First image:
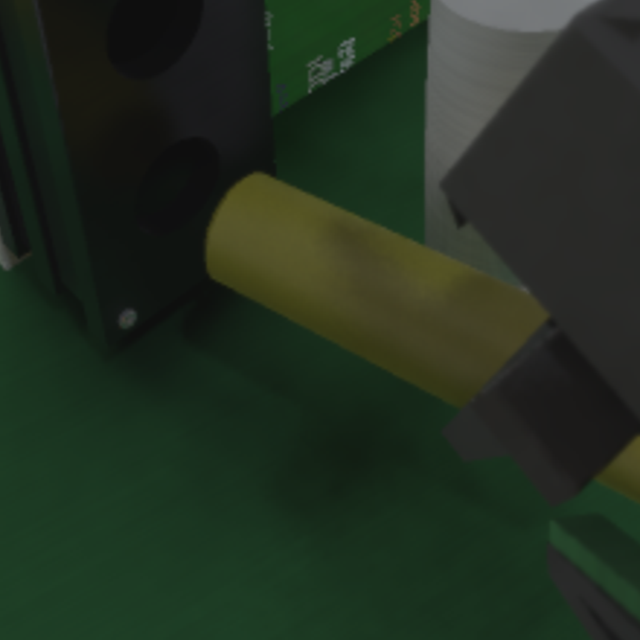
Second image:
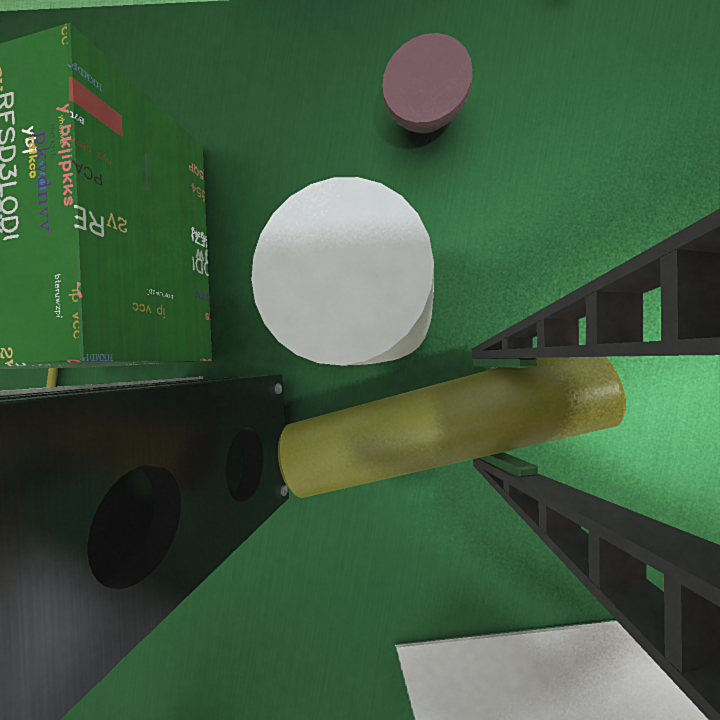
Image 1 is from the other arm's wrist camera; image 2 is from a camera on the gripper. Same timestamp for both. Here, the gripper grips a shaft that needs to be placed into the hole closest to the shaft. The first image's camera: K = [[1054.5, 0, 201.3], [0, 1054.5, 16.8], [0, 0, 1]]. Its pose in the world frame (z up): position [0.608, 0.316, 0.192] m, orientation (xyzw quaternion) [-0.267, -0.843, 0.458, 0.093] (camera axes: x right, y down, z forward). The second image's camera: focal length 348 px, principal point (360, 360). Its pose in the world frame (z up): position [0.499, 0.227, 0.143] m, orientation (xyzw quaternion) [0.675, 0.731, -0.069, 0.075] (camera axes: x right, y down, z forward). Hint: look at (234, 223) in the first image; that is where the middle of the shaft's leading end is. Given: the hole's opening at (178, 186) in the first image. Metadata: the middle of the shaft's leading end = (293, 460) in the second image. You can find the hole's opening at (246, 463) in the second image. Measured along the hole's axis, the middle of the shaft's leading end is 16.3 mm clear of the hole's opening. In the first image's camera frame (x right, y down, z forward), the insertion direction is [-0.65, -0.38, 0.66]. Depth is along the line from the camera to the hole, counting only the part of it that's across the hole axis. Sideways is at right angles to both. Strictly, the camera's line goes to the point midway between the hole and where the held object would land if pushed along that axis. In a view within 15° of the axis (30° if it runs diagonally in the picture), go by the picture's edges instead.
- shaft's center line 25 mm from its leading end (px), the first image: (344, 277)
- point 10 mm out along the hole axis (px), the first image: (209, 210)
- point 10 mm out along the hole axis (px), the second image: (275, 463)
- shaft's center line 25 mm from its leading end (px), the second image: (369, 441)
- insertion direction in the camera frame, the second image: [-0.98, 0.06, 0.20]
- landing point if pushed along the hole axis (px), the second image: (246, 460)
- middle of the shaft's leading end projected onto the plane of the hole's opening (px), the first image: (182, 183)

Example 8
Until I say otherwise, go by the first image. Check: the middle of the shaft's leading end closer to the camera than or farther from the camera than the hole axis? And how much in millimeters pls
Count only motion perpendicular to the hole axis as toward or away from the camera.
0.5 mm farther

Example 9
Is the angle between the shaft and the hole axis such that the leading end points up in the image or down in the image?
down

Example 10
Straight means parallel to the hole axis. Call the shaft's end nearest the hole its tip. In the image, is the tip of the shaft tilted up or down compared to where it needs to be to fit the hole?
down

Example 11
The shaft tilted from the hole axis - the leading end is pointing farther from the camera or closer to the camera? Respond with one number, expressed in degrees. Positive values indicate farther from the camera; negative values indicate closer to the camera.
-7.5

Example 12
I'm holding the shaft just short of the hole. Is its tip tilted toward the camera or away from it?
Toward the camera.
